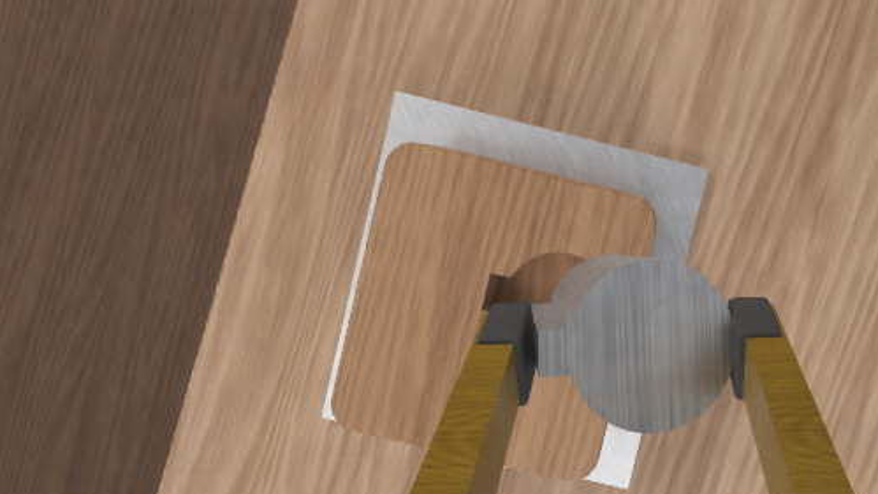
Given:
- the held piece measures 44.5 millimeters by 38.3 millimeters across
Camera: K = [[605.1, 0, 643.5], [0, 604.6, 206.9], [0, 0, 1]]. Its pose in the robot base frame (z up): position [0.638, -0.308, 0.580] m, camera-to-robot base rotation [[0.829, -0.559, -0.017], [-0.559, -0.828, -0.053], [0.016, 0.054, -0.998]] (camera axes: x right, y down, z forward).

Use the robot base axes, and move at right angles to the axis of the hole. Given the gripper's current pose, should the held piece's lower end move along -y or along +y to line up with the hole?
+y
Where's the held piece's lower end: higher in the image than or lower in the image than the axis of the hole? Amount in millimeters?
6 mm higher
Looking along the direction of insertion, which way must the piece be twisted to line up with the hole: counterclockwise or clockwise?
clockwise
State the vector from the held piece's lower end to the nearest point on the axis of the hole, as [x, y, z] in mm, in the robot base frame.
[-21.0, 6.8, 0.0]
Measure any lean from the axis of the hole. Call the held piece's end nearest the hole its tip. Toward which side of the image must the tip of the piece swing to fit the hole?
Right
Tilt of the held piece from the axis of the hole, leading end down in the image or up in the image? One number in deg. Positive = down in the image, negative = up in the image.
+6
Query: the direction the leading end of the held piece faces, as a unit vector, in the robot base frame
[-0.23, 0.02, -0.97]
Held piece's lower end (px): (610,315)
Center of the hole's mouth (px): (557,308)
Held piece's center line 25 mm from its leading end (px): (626,326)
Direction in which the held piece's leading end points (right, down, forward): [-0.22, 0.06, 0.97]
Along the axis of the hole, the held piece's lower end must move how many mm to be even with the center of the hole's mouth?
Unclear when looking along the axis: probably 34 to 58 mm. A side view would help.
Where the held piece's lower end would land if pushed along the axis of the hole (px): (614,292)
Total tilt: 14°
